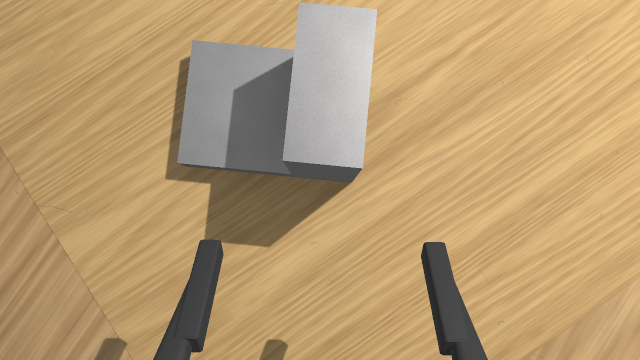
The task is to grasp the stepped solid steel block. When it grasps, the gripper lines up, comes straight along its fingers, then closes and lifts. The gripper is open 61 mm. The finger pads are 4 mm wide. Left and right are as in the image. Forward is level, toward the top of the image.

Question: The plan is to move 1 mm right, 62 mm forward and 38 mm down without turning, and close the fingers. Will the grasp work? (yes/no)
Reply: yes

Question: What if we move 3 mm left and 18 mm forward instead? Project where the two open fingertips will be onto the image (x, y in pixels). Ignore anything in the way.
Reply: (214, 186) and (411, 188)

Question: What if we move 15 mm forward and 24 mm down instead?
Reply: (237, 200) and (407, 202)

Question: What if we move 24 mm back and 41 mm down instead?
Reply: (243, 304) and (400, 306)
